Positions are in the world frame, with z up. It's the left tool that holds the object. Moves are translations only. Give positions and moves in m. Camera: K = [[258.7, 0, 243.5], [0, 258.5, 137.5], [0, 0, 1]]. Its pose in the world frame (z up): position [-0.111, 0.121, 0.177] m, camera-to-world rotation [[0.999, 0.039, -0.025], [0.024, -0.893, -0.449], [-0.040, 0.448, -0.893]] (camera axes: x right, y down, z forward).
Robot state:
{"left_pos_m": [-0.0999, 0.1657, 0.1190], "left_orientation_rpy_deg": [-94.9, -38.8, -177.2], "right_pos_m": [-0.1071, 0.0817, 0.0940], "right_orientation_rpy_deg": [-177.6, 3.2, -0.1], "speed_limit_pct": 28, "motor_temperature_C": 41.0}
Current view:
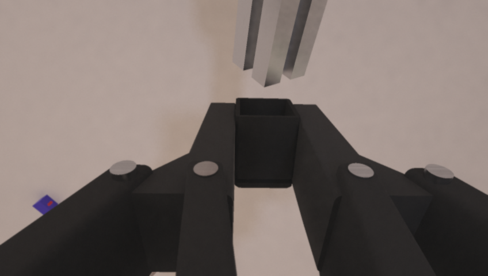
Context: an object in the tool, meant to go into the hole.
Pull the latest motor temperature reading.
41.0 C
